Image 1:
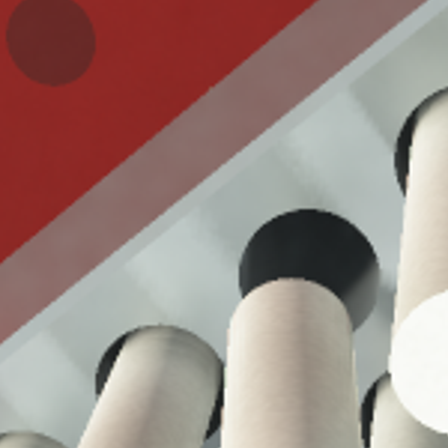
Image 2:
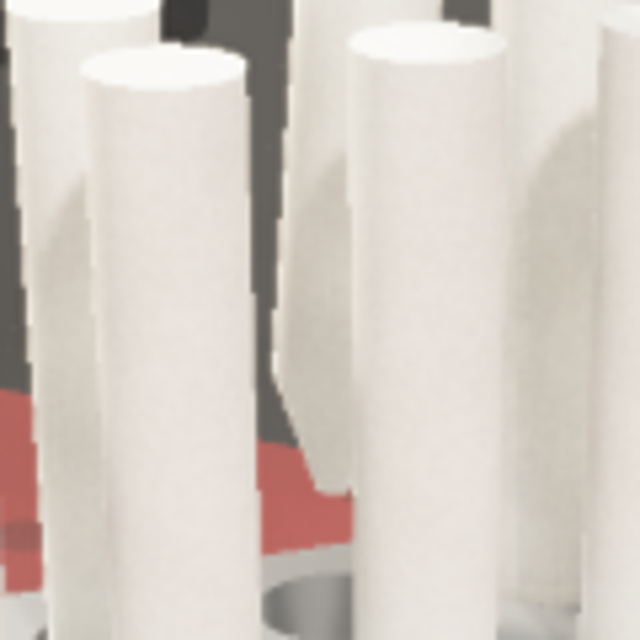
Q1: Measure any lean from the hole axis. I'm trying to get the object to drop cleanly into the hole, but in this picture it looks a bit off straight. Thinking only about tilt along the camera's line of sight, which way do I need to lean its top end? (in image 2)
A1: Away from the camera

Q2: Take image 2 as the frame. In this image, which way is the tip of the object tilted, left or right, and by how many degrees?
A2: Left, 4.5 degrees

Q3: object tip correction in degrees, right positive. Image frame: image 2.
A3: 4.5

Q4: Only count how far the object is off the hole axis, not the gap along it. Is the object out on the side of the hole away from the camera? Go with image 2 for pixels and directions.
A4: Yes

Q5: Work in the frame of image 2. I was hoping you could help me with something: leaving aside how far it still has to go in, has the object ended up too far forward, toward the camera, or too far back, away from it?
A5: back
